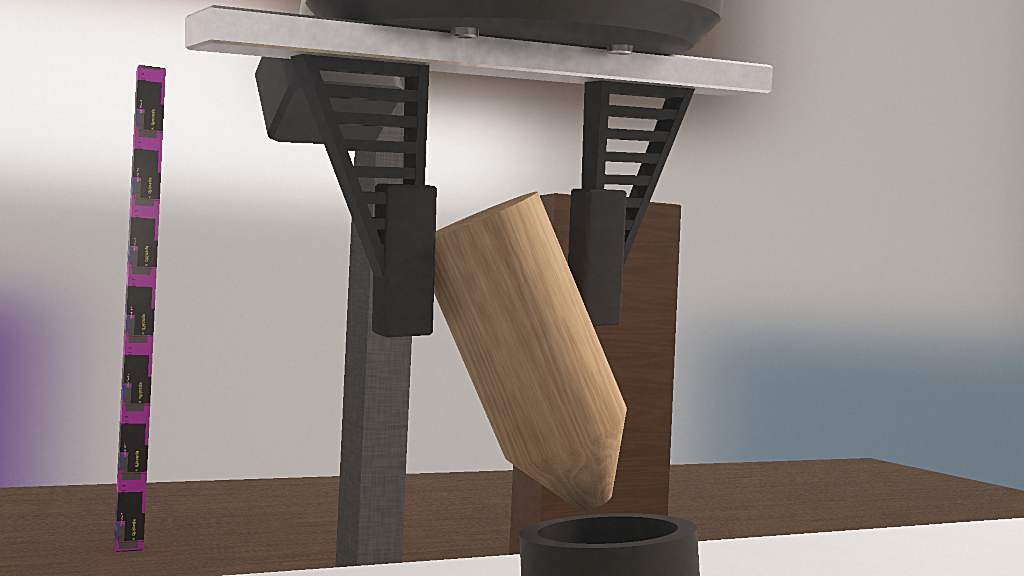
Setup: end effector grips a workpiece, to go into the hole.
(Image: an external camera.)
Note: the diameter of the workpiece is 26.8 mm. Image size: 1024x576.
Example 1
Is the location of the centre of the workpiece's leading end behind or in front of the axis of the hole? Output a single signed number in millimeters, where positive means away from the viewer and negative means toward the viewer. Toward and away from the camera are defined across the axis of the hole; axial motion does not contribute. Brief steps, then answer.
Leading end at [594, 501], hole at [607, 529]
Gap along the axis ≈ 5.1 mm
Pushed straight in, it lands at [595, 526]
Its miss has a component of 3.6 px away from the viewer
Scale that way ≈ 0.93 px/mm
Offset = 3.6 / 0.93 = 3.9 mm
So: 3.9
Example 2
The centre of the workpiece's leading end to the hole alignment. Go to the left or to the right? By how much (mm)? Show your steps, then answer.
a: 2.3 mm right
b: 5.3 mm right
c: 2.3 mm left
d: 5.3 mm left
Leading end at [594, 501], hole at [607, 529]
Gap along the axis ≈ 5.1 mm
Pushed straight in, it lands at [595, 526]
Its miss has a component of 11.2 px to the left
Scale that way ≈ 4.92 px/mm
Offset = 11.2 / 4.92 = 2.3 mm
So: a
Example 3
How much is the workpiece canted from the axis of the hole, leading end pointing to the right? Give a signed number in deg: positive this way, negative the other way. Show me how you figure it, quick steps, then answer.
Leading end at [594, 501]
50 mm back along its center line: [501, 279]
If it were straight, that would be at [581, 259]
The difference has a component of 79.1 px to the left
At about 4.91 px/mm, that's 79.1 / 4.91 = 16.1 mm
Its rear end leans asin(16.1 / 50) = 19° that way, so its leading end points to the right
So: 19
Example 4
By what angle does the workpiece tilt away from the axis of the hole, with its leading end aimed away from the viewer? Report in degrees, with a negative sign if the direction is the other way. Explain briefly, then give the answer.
If it were straight, the workpiece would be seen about 81° from end-on
It's seen about 70° from end-on
Its rear end leans 81 - 70 = 11° toward the viewer, so its leading end points away from the viewer
So: 11
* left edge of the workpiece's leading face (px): [577, 507]
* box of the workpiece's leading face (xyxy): [577, 492, 611, 510]
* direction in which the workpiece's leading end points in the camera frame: [0.38, 0.91, 0.13]
